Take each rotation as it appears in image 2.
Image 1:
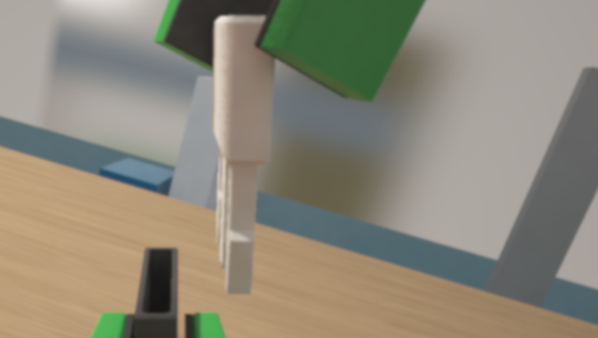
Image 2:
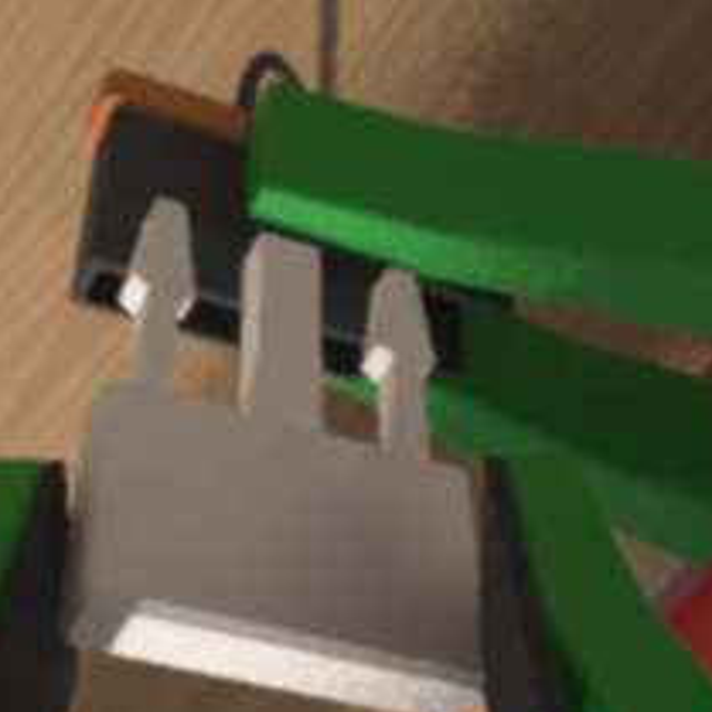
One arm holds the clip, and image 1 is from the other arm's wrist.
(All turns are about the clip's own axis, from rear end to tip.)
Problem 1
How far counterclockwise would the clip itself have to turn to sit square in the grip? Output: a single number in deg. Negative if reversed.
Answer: +24
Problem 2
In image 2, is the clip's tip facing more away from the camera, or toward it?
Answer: away
